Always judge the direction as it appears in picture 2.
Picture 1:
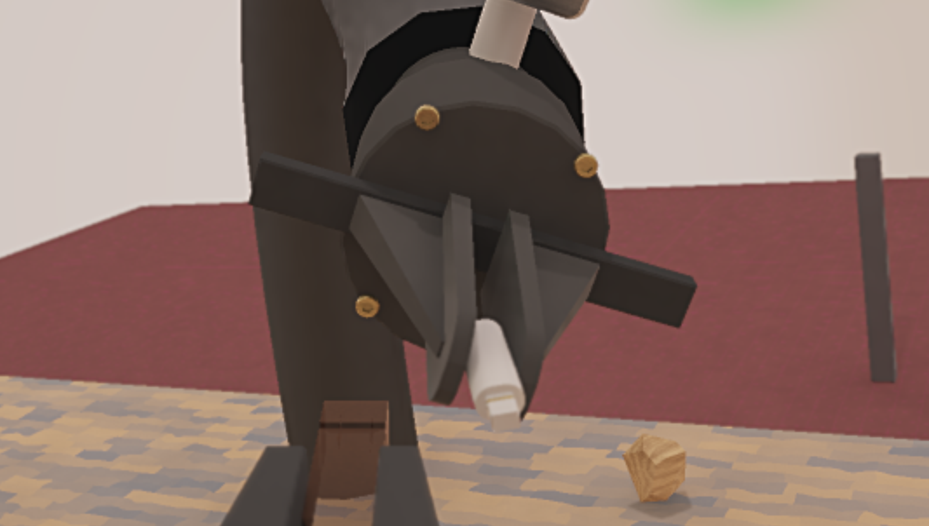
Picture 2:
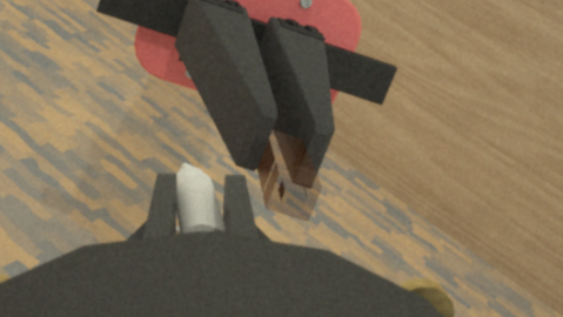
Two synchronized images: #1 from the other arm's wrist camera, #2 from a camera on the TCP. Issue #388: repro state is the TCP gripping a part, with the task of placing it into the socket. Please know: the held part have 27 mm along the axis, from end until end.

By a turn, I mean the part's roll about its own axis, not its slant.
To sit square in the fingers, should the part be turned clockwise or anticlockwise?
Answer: anticlockwise
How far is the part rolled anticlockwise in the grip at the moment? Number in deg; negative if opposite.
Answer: -25
